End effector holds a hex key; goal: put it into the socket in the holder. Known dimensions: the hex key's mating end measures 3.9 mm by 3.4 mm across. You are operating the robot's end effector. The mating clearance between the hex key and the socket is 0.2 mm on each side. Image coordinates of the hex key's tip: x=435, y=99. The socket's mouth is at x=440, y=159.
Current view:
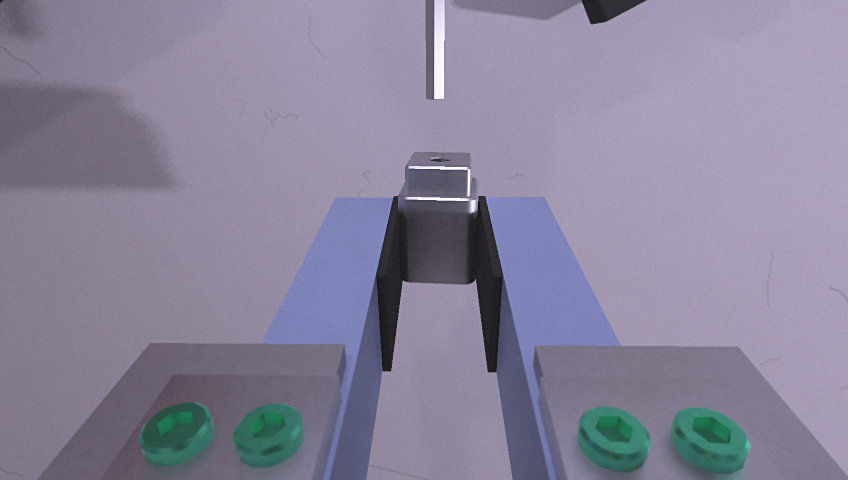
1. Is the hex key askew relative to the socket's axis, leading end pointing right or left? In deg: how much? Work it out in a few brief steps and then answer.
Leading end at x=435, y=99
10 mm back along its center line: x=435, y=42
If it were straight, that would be at x=435, y=42
The difference has a component of 0.0 px right
At about 5.48 px/mm, that's 0.0 / 5.48 = 0.0 mm
Its back end leans asin(0.0 / 10) = 0° that way
So: 0°

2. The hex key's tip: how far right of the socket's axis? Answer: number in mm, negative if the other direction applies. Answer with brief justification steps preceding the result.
Leading end at x=435, y=99, socket at x=440, y=159
Gap along the axis ≈ 11.7 mm
Pushed straight in, it lands at x=435, y=159
Its miss has a component of 5.0 px left
Scale that way ≈ 5.01 px/mm
Offset = 5.0 / 5.01 = 1.0 mm
So: -1.0

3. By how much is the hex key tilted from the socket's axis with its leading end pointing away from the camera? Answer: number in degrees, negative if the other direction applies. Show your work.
If it were straight, the hex key would be seen about 84° from end-on
It's seen about 84° from end-on
Its back end leans 84 - 84 = 0°
So: 0
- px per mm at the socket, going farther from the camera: 1.1
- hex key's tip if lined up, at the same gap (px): x=440, y=98
